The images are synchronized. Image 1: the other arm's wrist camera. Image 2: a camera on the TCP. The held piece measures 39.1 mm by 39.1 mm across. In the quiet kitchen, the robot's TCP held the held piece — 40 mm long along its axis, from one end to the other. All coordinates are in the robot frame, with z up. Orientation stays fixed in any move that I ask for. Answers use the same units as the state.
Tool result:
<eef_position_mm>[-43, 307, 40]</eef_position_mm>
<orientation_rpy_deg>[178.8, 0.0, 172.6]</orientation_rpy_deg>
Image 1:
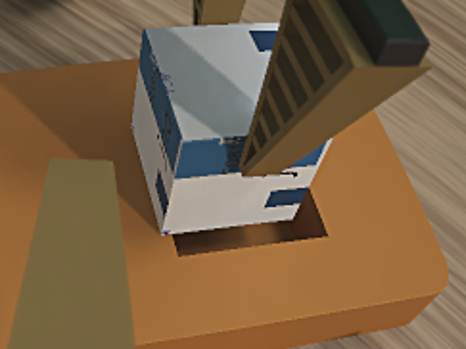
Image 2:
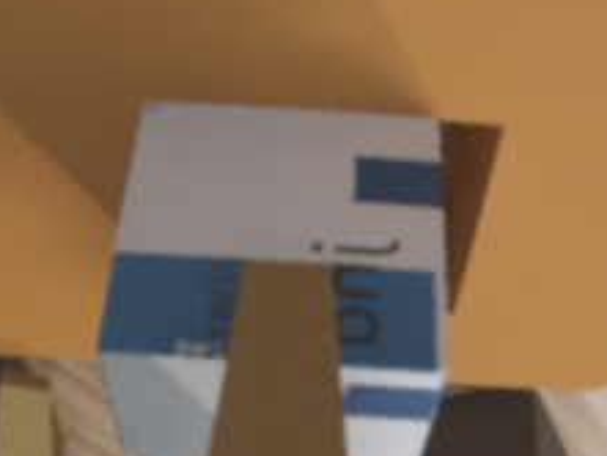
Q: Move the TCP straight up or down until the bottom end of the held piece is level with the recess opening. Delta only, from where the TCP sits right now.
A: [0, 0, 0]

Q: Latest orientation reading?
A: [178.8, 0.0, 172.6]
